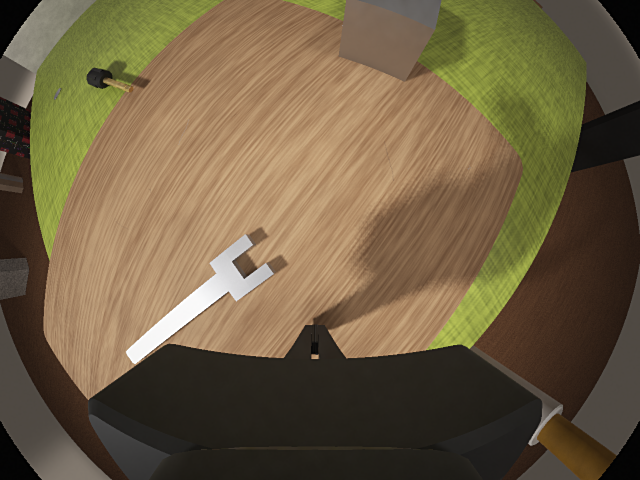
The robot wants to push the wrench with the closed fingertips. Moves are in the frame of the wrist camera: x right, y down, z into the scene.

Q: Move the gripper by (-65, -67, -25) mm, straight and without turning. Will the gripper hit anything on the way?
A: No.

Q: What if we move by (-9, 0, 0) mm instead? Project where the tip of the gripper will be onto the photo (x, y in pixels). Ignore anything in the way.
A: (302, 329)
